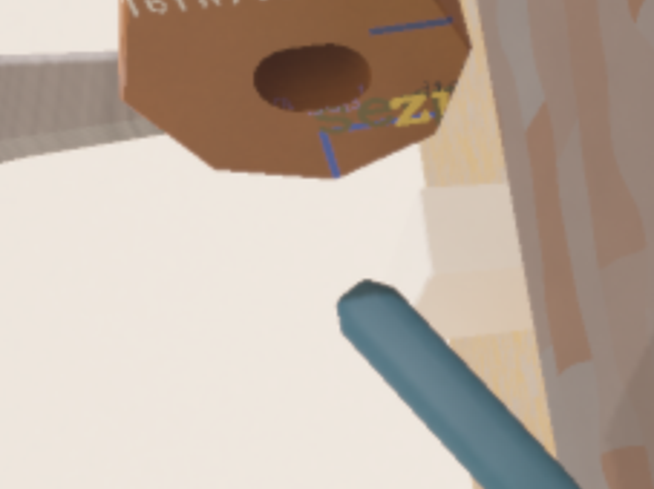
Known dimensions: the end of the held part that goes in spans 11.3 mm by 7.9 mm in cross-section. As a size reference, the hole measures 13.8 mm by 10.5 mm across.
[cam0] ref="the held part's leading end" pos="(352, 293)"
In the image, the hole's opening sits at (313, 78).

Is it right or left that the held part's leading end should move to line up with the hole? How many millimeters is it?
left, 0.9 mm
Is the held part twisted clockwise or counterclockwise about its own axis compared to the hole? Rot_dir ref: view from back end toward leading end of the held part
counterclockwise
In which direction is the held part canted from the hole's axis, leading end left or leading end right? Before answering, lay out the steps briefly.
Leading end at (352, 293)
30 mm back along its center line: (477, 428)
If it were straight, that would be at (378, 464)
The difference has a component of 105.1 px right
At about 6.76 px/mm, that's 105.1 / 6.76 = 15.5 mm
Its back end leans asin(15.5 / 30) = 31° that way, so its leading end points left
=> left
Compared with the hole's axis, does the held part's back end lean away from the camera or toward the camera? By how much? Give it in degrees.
away, 9 deg
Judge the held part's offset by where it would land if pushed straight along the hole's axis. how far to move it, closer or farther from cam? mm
closer, 44.3 mm
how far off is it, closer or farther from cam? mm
farther, 44.3 mm
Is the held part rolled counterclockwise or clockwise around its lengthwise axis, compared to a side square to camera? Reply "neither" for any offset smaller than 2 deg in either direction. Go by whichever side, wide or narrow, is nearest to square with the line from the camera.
clockwise
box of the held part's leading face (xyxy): [335, 278, 369, 307]
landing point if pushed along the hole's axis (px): (350, 279)
